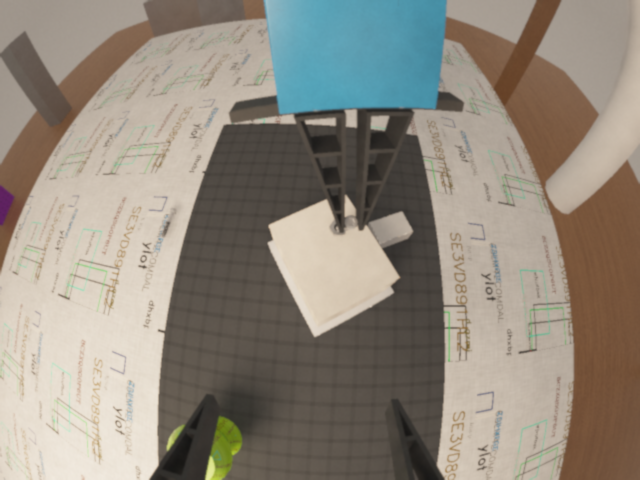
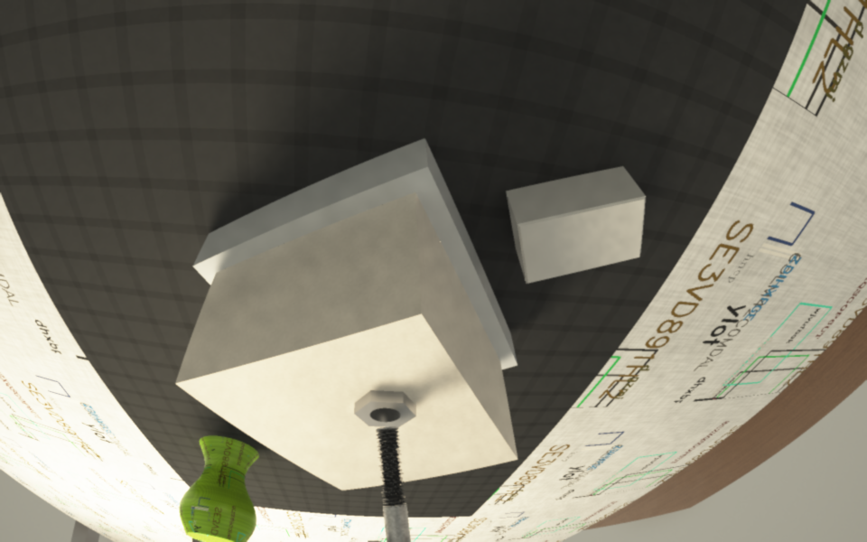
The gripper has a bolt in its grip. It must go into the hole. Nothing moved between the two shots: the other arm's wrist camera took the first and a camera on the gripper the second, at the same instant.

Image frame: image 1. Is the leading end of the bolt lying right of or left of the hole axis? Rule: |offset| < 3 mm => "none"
none
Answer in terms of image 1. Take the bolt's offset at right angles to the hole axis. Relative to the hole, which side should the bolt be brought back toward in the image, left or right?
Left
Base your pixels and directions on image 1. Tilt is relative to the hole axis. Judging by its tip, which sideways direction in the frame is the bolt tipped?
Left
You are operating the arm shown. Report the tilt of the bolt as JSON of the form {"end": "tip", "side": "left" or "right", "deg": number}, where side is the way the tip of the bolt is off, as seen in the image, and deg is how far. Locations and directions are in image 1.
{"end": "tip", "side": "left", "deg": 9}
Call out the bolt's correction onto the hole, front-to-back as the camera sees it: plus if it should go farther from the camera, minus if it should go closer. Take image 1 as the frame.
+2.1 mm
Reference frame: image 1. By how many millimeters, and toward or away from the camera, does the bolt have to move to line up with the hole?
2.1 mm away from the camera.
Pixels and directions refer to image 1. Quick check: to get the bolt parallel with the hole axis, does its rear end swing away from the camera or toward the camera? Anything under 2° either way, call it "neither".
Away
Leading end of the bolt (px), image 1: (339, 228)
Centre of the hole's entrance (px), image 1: (338, 227)
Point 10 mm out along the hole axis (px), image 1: (340, 221)
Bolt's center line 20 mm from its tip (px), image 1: (345, 225)
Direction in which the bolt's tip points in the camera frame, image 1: [-0.12, 0.06, 0.99]
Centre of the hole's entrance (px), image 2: (385, 415)
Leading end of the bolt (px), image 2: (387, 428)
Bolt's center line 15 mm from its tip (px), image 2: (392, 487)
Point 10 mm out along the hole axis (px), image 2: (385, 452)
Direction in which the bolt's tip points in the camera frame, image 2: [-0.11, -0.90, 0.43]
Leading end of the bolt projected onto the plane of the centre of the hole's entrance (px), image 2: (387, 419)
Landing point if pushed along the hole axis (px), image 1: (339, 229)
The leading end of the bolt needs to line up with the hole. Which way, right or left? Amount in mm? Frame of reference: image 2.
0.4 mm left
